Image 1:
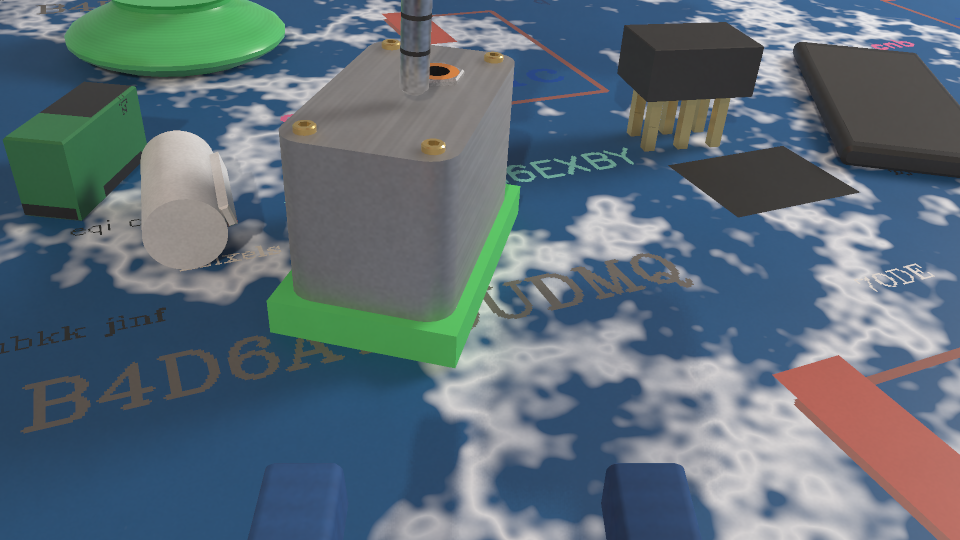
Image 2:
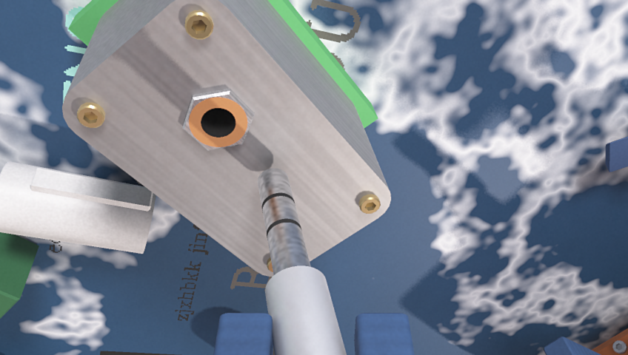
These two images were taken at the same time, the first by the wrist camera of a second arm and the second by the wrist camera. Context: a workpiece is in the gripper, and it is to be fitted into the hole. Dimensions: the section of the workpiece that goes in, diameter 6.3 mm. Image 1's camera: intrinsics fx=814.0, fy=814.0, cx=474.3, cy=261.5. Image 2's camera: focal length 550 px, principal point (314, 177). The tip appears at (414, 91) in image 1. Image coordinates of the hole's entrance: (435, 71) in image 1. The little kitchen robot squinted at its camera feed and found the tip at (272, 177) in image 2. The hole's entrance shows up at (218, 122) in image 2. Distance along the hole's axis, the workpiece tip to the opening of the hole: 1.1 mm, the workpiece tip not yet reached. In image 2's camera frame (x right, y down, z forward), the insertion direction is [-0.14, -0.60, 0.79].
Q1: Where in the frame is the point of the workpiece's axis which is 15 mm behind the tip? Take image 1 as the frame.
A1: (416, 23)

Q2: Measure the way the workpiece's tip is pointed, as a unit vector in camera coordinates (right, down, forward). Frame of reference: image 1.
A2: [-0.07, 0.81, 0.58]

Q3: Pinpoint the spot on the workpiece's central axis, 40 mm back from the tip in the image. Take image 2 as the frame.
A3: (306, 338)

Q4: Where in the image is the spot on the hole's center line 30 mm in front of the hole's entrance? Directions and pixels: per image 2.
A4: (219, 228)

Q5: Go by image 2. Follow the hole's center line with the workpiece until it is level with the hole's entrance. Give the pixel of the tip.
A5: (271, 174)

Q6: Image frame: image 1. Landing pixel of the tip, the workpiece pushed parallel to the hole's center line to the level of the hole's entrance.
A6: (414, 96)

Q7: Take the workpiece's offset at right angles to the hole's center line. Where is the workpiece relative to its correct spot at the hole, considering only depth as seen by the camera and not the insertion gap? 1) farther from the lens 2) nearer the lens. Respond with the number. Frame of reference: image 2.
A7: 1

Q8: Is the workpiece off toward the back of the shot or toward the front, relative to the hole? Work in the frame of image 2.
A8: Toward the back

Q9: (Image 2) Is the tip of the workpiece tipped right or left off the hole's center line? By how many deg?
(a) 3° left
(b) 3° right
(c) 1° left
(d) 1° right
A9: a

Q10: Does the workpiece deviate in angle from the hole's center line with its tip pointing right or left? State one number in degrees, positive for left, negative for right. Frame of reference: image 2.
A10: 3
